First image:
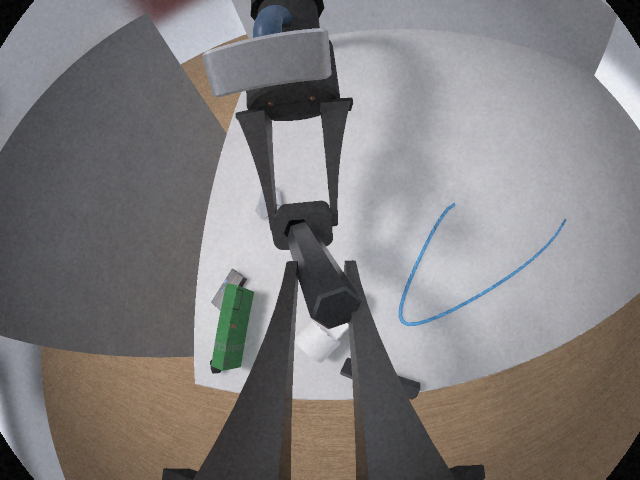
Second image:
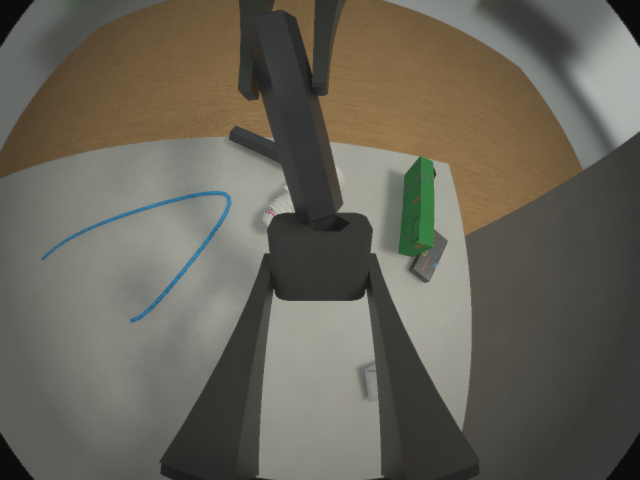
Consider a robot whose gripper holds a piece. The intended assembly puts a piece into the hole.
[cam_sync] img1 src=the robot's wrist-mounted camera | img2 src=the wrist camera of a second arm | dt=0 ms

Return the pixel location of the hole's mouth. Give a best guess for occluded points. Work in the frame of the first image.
[298, 231]
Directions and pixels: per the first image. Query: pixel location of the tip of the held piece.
[301, 235]
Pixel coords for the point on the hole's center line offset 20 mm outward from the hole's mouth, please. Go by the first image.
[295, 243]
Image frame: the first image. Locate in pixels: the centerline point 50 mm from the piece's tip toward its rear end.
[316, 267]
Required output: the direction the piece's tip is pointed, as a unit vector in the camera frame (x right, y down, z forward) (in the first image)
[-0.23, -0.35, 0.91]
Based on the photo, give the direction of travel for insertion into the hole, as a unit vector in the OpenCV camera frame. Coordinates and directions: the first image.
[0.00, -0.41, 0.91]
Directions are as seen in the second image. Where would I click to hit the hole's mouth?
[326, 222]
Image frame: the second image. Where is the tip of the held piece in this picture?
[320, 212]
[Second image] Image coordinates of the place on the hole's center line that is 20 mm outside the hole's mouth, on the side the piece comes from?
[326, 178]
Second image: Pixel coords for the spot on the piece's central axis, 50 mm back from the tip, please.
[290, 99]
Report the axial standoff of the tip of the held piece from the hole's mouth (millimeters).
4.5 mm
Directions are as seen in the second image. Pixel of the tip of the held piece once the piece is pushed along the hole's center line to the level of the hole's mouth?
[320, 221]
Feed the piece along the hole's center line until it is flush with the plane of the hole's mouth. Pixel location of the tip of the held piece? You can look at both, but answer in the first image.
[301, 232]
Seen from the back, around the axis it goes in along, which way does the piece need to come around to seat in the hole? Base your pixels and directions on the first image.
Clockwise
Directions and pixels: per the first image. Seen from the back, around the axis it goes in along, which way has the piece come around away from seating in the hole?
Counterclockwise
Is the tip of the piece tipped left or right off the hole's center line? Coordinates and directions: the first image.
Left
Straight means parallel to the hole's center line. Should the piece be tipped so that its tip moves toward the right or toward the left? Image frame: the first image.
Its tip should move toward the right.
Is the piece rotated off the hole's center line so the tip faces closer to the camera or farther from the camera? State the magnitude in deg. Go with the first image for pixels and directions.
Farther, 5.8 degrees
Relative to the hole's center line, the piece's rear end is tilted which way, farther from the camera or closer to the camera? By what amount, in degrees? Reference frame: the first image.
Closer, 5.8 degrees
